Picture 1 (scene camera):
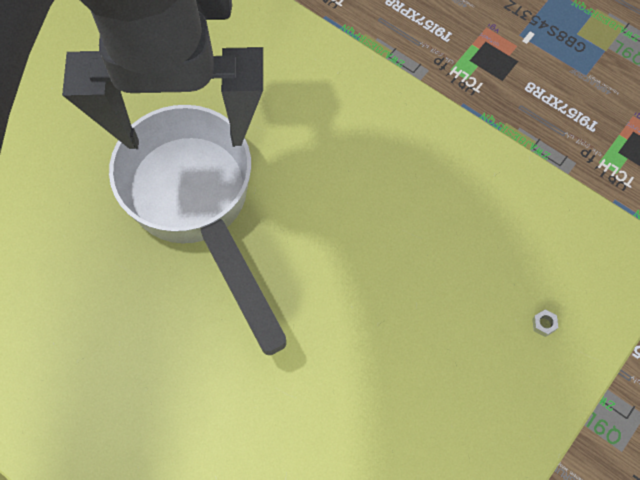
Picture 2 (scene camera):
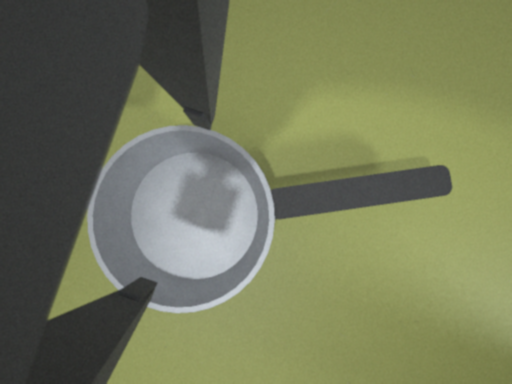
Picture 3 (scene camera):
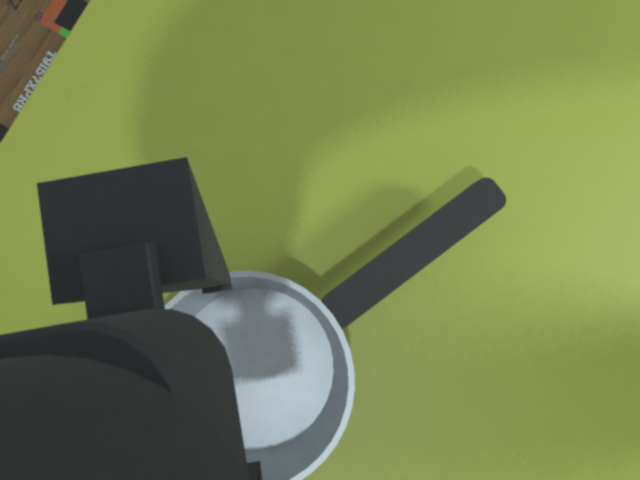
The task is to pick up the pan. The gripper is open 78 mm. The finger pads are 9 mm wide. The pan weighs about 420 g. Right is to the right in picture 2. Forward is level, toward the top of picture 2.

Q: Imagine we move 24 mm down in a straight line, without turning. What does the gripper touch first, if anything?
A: Nothing
